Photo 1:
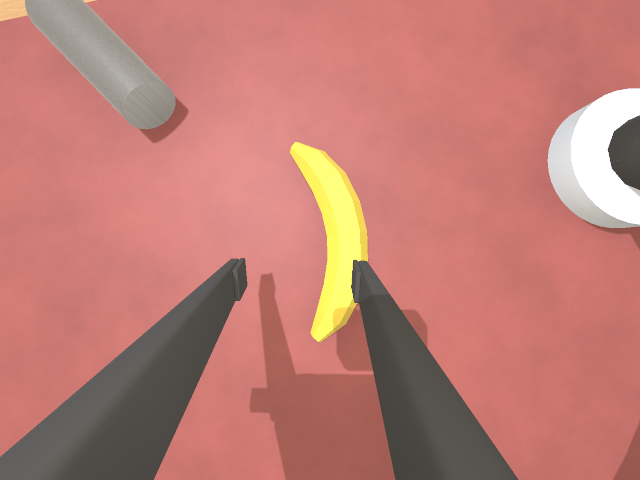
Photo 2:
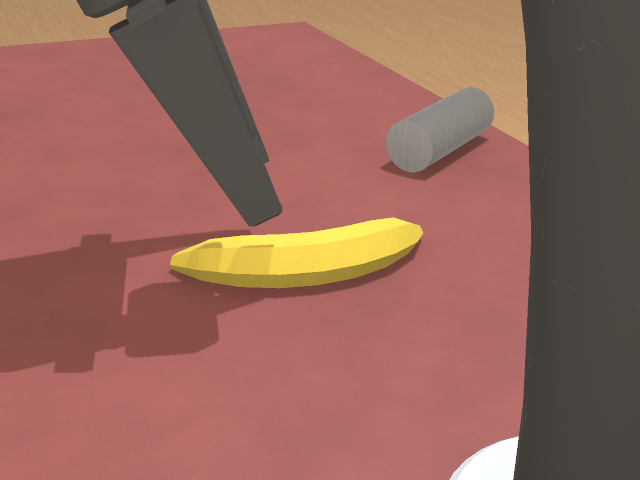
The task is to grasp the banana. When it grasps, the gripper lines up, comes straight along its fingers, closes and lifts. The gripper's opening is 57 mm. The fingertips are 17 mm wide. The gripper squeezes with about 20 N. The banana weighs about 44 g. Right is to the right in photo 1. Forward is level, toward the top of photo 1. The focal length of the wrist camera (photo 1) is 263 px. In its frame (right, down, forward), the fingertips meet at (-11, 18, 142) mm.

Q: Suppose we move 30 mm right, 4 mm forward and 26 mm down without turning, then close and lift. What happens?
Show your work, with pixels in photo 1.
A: Open fingertips: (304, 263) and (392, 265)
Their height above the table: 10 mm
Way in: clear.
The fingers overlap it by 17 mm from their tips.
Width at the pads: 27 mm
Once gripped, the pads press on it head-on.
Weight: about 44 g
Center of mass: (336, 235)
The pads can hold that.
Answer: It's held firmly, and lifts cleanly.
